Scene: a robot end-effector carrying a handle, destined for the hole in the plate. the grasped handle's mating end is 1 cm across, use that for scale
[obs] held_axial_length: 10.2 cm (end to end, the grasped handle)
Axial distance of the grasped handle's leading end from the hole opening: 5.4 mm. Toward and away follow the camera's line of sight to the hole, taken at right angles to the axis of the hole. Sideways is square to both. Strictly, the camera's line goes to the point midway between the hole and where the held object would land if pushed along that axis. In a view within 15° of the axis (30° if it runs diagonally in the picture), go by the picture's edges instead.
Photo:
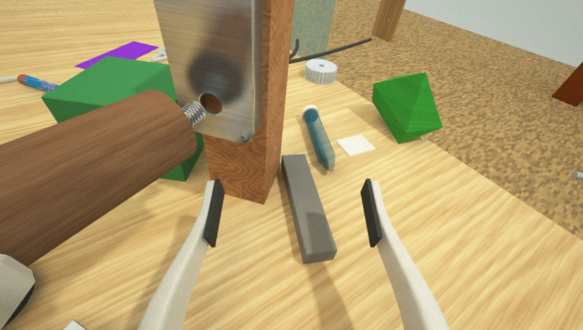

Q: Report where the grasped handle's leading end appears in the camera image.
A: [198, 110]

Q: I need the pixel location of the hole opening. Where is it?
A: [210, 104]

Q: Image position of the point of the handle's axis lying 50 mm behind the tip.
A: [87, 167]

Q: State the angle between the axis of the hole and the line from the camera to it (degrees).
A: 43°

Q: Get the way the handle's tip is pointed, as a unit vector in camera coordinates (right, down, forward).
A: [0.48, -0.53, 0.70]

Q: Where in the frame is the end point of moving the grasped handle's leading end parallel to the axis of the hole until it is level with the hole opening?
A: [203, 105]

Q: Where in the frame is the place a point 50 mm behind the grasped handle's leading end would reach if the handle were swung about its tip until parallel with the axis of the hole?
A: [121, 187]

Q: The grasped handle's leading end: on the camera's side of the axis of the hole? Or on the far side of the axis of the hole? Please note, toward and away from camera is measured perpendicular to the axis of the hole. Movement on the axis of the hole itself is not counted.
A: far side

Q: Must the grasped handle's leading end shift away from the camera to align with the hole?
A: no

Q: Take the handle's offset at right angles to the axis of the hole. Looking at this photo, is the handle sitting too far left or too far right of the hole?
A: It's sitting too far left.

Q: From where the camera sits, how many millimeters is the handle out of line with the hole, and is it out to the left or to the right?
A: 1.9 mm, to the left

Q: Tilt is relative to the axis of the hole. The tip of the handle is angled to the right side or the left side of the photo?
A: It is angled to the right side.

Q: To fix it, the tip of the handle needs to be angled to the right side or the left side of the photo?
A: It needs to be angled to the left side.

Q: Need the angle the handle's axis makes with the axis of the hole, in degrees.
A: 15°
